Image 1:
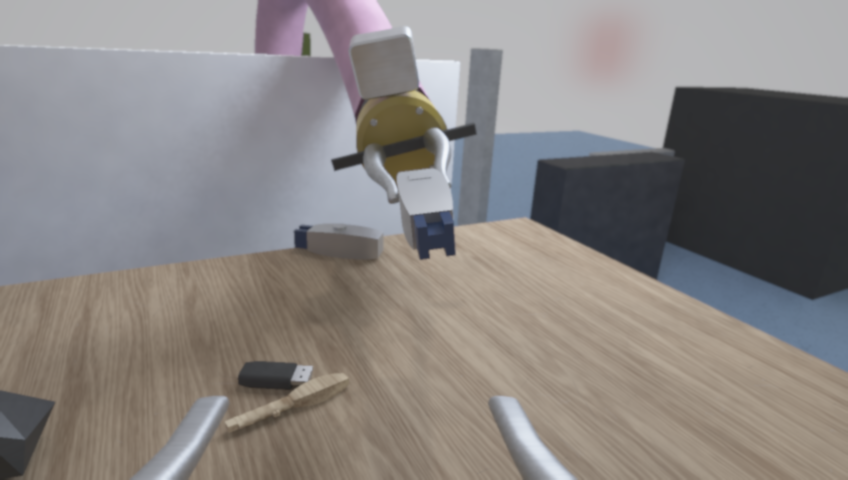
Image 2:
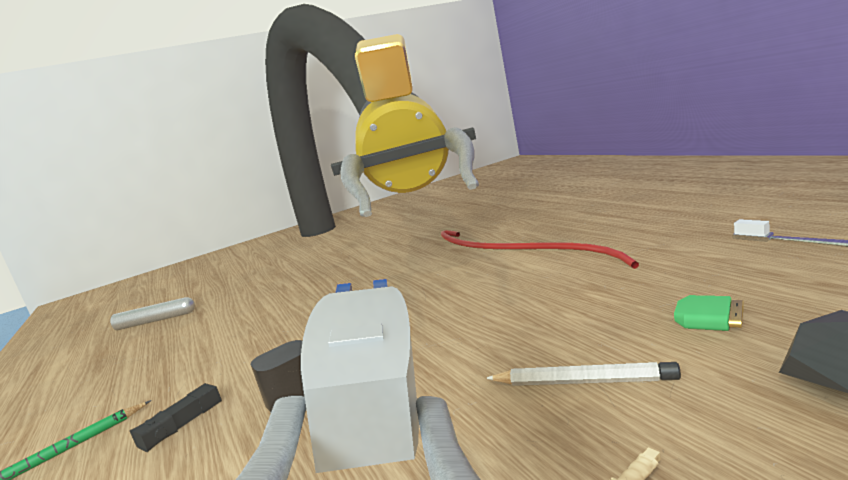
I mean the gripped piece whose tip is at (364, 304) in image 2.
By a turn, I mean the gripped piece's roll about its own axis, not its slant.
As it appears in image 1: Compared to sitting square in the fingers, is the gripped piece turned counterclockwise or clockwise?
Clockwise
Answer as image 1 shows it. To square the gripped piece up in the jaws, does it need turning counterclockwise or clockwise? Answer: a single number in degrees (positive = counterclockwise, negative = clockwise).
8.1
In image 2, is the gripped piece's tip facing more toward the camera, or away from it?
Away
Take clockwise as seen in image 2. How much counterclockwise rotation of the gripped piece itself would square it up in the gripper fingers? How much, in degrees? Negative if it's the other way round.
-8.1
